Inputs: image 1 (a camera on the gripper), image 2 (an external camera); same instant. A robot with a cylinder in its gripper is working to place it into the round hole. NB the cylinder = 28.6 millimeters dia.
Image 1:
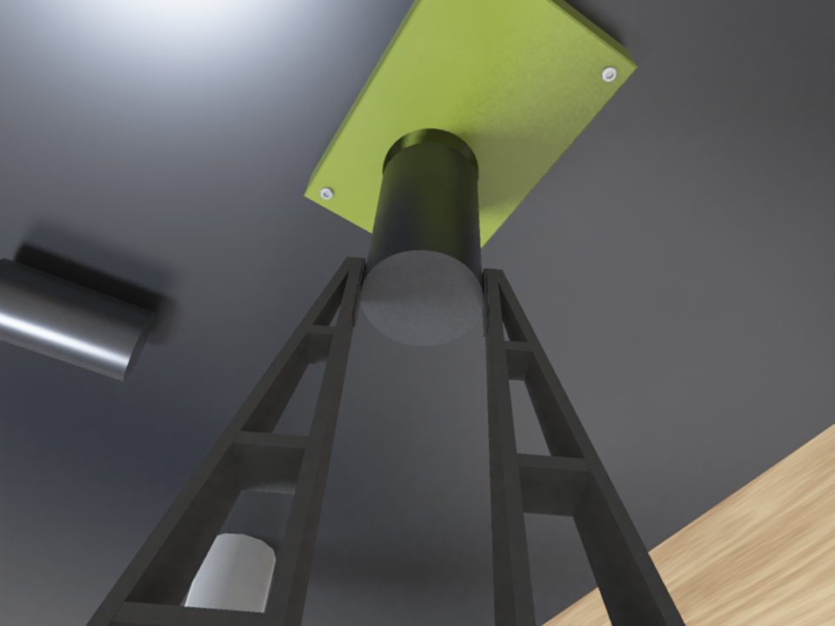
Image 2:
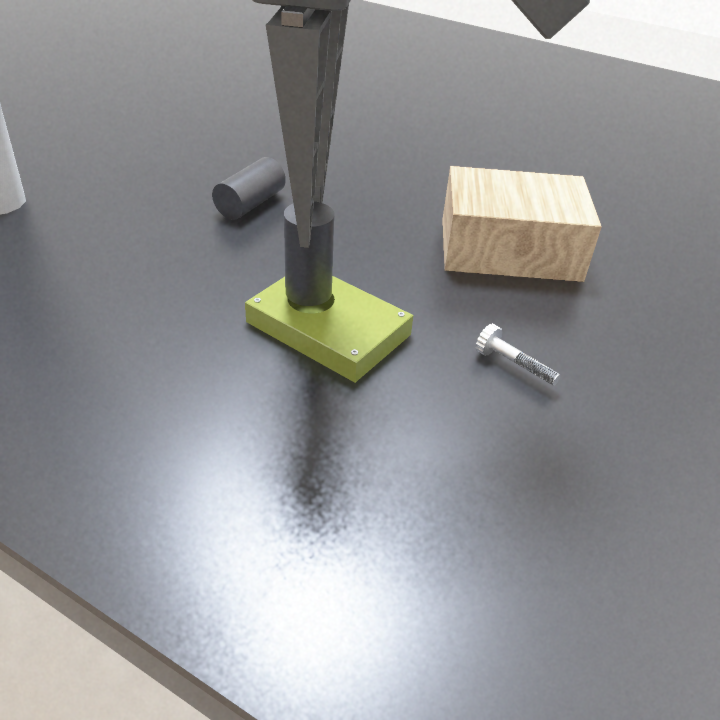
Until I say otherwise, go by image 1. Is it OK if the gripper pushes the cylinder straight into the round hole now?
Not yet. Shift the cylinder 1.6 mm nearer to the camera. Then slide it straight in.
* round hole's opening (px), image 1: (430, 174)
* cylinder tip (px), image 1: (429, 187)
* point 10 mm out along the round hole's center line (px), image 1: (429, 190)
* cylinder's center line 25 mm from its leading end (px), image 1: (426, 232)
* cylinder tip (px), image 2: (308, 291)
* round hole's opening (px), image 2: (311, 298)
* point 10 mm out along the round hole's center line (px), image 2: (311, 285)
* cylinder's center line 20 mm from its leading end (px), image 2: (308, 264)
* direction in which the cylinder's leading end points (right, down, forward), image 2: [-0.05, 0.75, 0.66]
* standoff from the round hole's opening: 5.1 mm
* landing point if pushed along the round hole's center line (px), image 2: (308, 298)
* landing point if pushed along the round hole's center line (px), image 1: (430, 178)
